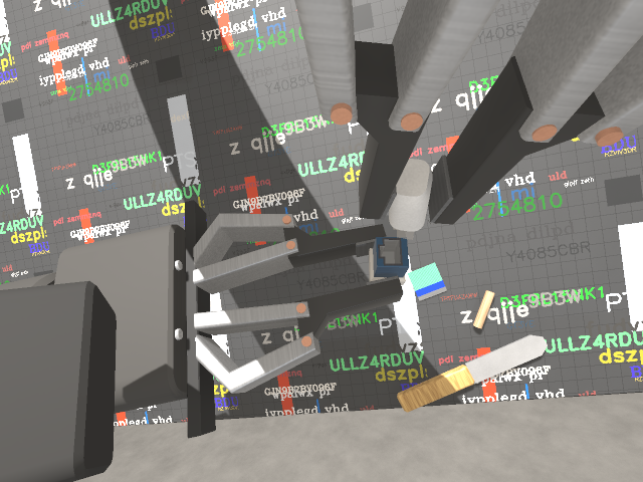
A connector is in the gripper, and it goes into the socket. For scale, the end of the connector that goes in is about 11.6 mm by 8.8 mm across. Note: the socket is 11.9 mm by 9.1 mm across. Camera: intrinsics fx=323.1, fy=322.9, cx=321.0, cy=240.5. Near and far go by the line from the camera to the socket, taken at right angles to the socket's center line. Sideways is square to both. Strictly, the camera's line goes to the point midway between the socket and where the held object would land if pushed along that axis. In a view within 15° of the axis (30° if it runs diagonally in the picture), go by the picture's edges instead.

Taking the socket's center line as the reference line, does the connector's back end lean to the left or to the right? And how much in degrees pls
7° left
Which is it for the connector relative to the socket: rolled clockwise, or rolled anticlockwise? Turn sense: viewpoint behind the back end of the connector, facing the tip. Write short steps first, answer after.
Across its tip, its midline runs from (396, 224) to (417, 228)
Matched to the socket, that would run from (396, 227) to (417, 225)
So it's rolled about 13° clockwise
=> Clockwise
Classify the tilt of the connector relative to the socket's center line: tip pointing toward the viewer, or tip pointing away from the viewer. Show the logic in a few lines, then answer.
Tip at (407, 226)
30 mm back along its center line: (409, 191)
If it were straight, that would be at (423, 188)
The difference has a component of 7.5 px toward the viewer
At about 2.46 px/mm, that's 7.5 / 2.46 = 3.0 mm
Its back end leans asin(3.0 / 30) = 6° that way, so its tip points away from the viewer
=> Away
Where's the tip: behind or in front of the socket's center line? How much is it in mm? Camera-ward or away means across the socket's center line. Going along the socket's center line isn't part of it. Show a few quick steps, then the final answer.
Tip at (407, 226), socket at (392, 251)
Gap along the axis ≈ 13.5 mm
Pushed straight in, it lands at (401, 239)
Its miss has a component of 14.9 px away from the viewer
Scale that way ≈ 1.96 px/mm
Offset = 14.9 / 1.96 = 7.6 mm
=> 7.6 mm behind
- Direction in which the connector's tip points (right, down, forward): [0.21, 0.36, 0.91]
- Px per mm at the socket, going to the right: 2.2
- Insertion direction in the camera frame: [0.05, 0.40, 0.92]
